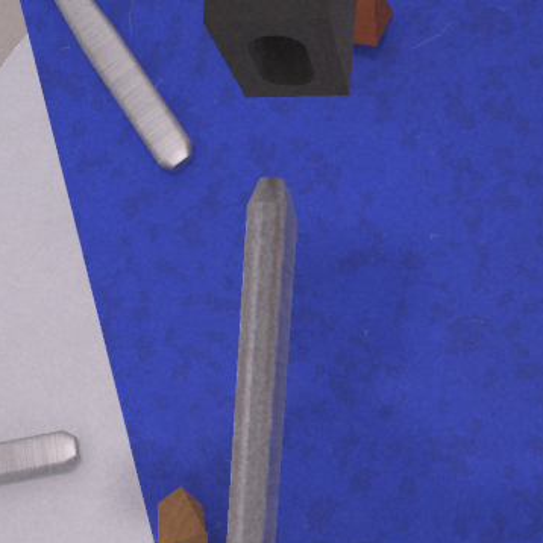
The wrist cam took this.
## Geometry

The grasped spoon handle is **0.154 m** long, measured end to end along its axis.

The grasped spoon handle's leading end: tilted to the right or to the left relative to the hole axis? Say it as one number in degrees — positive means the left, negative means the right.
0.0

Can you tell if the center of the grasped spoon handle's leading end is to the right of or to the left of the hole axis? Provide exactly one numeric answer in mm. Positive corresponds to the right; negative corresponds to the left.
+0.1

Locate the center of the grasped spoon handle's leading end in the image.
(275, 185)

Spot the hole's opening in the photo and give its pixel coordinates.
(282, 62)

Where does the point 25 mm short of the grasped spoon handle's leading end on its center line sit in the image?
(263, 364)

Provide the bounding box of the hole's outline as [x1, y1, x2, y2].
[248, 35, 315, 85]

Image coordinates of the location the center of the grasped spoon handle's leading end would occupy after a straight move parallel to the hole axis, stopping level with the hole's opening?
(282, 63)
